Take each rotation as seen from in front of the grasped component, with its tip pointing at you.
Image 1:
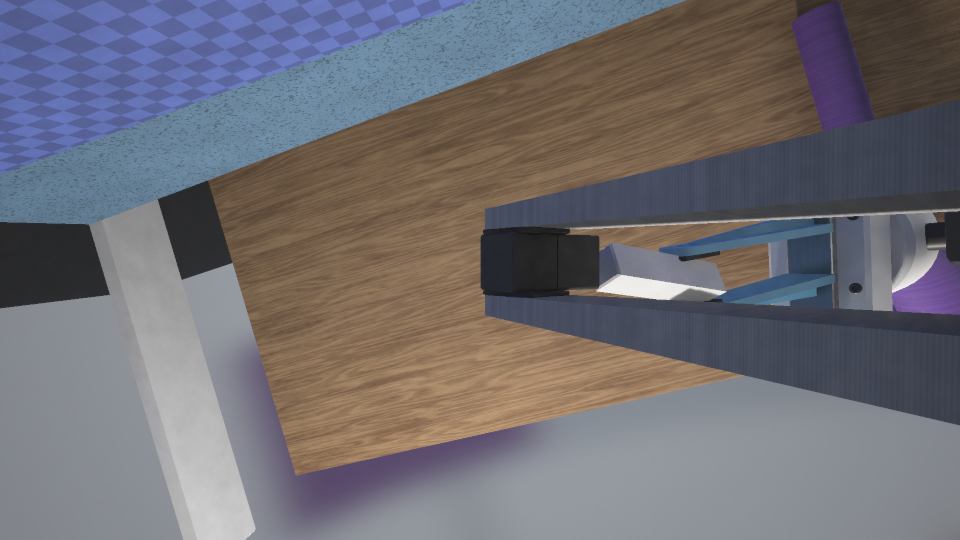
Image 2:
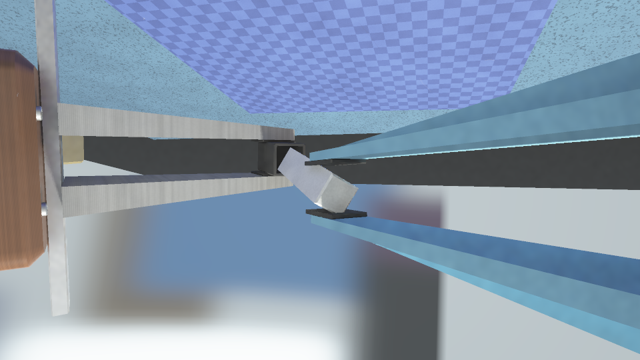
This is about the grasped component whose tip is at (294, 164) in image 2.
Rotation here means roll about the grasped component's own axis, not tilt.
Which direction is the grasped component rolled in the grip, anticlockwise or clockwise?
Anticlockwise
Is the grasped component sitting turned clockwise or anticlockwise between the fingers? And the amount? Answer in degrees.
Anticlockwise, 29°
